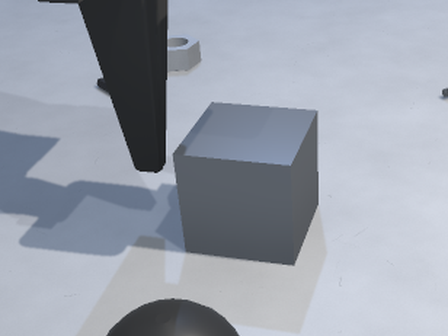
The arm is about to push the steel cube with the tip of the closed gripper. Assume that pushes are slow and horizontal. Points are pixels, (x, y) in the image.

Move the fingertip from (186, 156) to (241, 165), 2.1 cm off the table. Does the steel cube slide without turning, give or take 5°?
No
